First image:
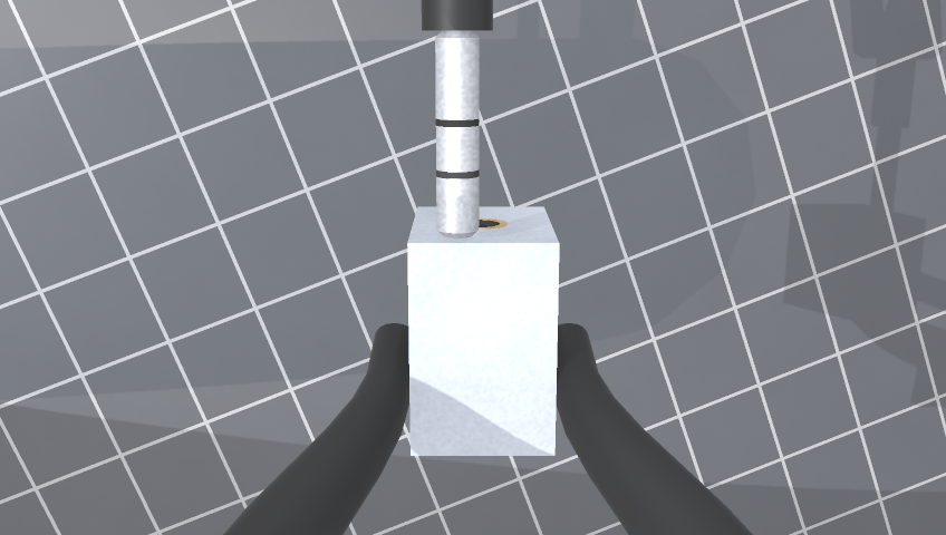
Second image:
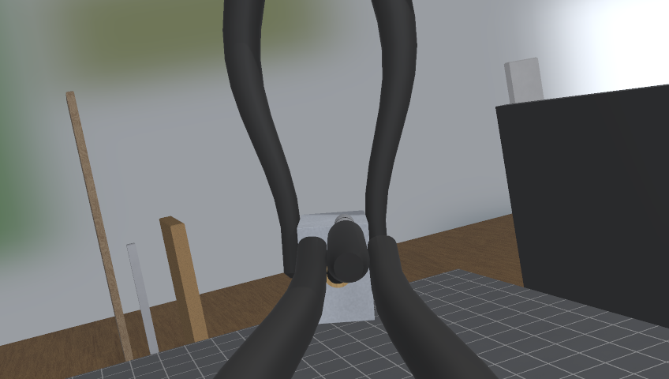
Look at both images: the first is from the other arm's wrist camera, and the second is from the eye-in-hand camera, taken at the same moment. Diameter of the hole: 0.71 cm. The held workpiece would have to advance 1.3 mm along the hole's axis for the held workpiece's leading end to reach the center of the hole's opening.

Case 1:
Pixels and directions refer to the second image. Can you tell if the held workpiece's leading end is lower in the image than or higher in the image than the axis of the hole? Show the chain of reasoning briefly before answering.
Leading end at [344, 223], hole at [337, 273]
Gap along the axis ≈ 1.3 mm
Pushed straight in, it lands at [344, 222]
Its miss has a component of 50.4 px toward the top of the picture
Scale that way ≈ 3.06 px/mm
Offset = 50.4 / 3.06 = 16.5 mm
Final answer: higher
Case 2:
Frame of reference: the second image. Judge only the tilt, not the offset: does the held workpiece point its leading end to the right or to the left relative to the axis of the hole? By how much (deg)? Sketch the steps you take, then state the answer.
Leading end at [344, 223]
50 mm back along its center line: [347, 251]
If it were straight, that would be at [347, 251]
The difference has a component of 0.0 px to the left
At about 3.98 px/mm, that's 0.0 / 3.98 = 0.0 mm
Its rear end leans asin(0.0 / 50) = 0° that way
Final answer: 0°
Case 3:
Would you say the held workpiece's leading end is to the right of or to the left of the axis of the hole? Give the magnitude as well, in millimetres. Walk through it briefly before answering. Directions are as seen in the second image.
Leading end at [344, 223], hole at [337, 273]
Gap along the axis ≈ 1.3 mm
Pushed straight in, it lands at [344, 222]
Its miss has a component of 6.7 px to the right
Scale that way ≈ 3.1 px/mm
Offset = 6.7 / 3.1 = 2.2 mm
Final answer: 2.2 mm right
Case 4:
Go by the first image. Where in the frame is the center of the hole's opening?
[478, 223]
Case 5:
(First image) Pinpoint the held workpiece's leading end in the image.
[457, 235]
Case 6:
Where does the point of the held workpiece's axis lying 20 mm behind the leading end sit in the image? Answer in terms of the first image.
[457, 101]
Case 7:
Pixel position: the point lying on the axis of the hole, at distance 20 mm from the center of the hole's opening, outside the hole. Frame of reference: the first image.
[479, 102]
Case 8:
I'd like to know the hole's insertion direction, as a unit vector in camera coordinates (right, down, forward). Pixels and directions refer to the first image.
[0.00, 0.97, 0.23]
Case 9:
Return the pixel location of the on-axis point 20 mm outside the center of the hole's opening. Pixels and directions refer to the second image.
[337, 287]
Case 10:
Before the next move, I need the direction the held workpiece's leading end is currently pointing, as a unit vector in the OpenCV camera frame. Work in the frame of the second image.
[0.00, -0.10, 1.00]
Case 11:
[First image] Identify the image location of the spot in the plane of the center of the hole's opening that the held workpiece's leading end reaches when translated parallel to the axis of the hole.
[457, 243]
